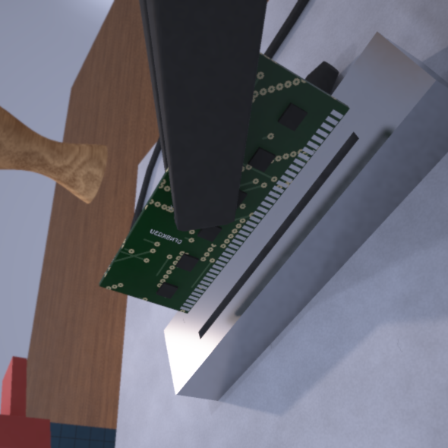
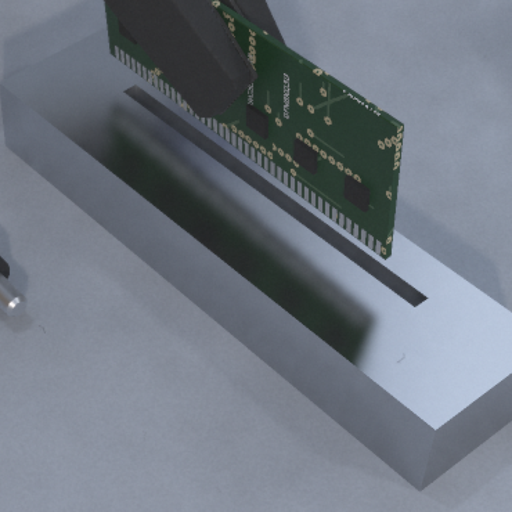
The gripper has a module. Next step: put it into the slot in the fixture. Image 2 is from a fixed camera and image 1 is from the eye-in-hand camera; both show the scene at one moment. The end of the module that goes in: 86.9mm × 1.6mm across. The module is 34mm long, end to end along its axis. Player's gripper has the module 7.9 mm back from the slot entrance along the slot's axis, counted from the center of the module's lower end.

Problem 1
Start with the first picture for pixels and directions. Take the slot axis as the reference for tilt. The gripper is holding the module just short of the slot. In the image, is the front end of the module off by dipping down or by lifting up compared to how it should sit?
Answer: down

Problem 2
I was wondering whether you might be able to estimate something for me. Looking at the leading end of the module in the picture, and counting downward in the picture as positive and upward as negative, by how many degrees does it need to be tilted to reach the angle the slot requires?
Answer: -3°

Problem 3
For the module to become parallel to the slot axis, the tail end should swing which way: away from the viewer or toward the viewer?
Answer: toward

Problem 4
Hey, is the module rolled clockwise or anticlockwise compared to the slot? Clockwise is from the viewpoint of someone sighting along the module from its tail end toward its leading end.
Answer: clockwise

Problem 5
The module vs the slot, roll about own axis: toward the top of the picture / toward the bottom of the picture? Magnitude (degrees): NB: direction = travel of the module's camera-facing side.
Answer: down, 2°

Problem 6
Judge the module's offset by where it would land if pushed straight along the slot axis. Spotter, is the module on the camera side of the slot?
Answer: Yes
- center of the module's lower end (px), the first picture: (255, 226)
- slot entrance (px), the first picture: (265, 250)
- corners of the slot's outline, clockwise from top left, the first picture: (353, 131), (359, 138), (200, 339), (198, 331)
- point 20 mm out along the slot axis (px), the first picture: (214, 233)
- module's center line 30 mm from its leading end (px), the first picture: (171, 190)
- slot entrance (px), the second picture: (263, 186)
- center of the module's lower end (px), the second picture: (238, 147)
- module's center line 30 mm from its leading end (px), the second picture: (236, 32)
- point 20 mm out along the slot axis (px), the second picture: (269, 112)
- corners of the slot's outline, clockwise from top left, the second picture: (122, 91), (135, 84), (428, 298), (414, 307)
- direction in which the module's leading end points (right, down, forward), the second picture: [0.11, 0.64, 0.76]
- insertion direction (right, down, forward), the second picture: [0.05, 0.66, 0.75]
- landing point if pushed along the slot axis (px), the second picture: (237, 174)
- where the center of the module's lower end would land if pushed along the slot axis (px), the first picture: (275, 233)

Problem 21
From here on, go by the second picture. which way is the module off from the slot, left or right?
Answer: left

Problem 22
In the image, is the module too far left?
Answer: Yes
